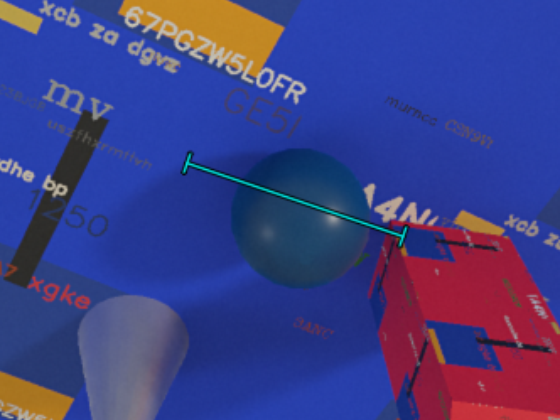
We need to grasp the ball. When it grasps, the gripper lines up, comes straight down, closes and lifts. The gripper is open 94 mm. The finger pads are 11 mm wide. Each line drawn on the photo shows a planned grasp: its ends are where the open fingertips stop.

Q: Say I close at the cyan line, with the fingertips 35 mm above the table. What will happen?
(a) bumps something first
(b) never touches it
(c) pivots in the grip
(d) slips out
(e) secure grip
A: e
